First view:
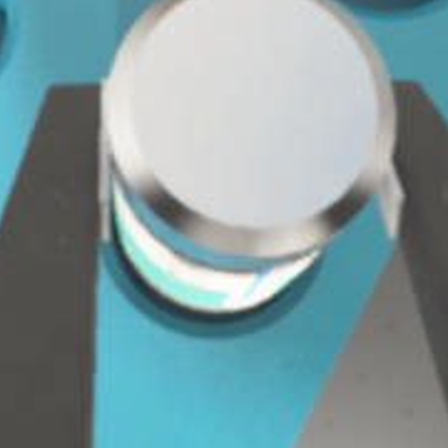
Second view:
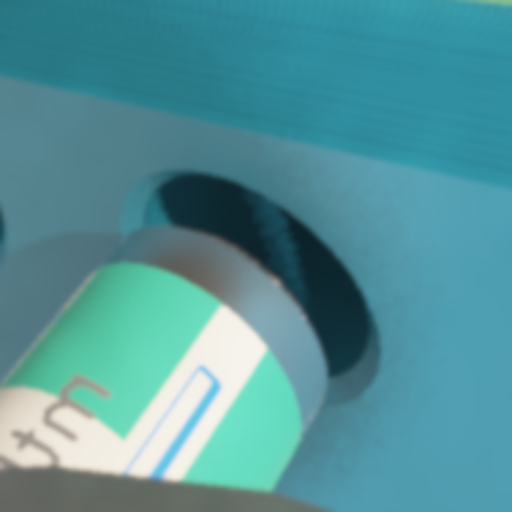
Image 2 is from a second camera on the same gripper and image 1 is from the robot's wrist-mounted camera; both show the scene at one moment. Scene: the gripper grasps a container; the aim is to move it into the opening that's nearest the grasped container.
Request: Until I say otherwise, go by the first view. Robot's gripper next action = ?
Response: It's lined up and straight, so guide it straight in.
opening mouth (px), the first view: (211, 212)
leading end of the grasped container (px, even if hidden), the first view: (214, 207)
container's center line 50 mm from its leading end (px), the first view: (248, 111)
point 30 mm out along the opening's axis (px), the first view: (227, 165)
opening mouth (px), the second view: (241, 289)
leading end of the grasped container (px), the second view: (222, 312)
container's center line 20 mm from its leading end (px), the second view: (122, 453)
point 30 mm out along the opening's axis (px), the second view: (87, 505)
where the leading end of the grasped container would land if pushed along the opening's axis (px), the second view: (239, 288)
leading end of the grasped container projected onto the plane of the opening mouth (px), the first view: (212, 212)
